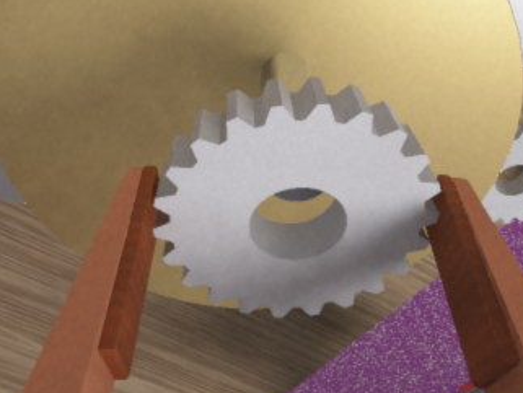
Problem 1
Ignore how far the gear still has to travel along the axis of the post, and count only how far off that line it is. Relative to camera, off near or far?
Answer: Far
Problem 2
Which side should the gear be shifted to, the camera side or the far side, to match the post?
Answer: The camera side, 3 mm.
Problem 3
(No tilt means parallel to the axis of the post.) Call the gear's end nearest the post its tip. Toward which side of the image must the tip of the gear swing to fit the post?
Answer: Right
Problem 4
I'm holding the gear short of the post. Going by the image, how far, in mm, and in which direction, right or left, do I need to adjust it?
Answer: 1 mm, right
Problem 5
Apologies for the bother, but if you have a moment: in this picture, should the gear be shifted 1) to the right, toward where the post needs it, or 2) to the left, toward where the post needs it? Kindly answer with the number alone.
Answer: 1
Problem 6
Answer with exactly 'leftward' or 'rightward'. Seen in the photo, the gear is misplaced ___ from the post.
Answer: leftward
